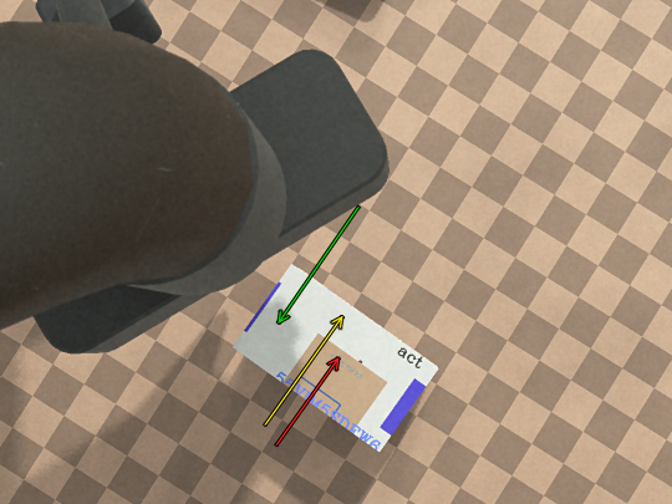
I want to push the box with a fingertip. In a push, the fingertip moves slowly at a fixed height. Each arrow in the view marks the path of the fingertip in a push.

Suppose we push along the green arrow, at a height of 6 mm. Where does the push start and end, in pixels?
From (358, 207) to (278, 322)

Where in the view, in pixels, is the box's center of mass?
(339, 357)

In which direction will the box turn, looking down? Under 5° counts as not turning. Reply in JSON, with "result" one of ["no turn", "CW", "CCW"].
{"result": "CCW"}
